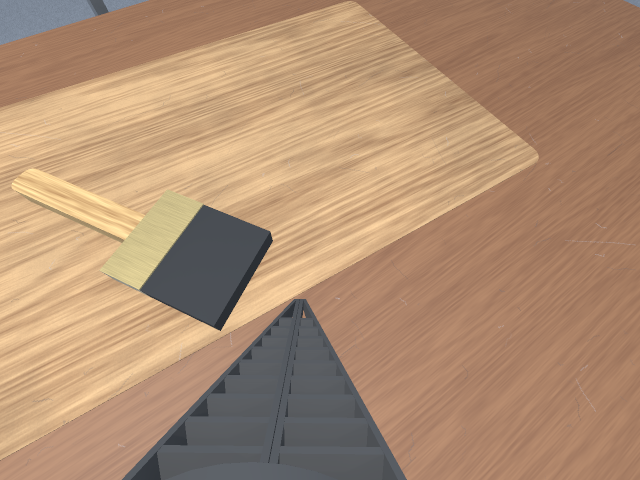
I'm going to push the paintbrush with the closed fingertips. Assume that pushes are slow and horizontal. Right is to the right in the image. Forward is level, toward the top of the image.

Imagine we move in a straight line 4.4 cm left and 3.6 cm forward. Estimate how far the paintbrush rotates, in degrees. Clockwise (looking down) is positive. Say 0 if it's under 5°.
-7
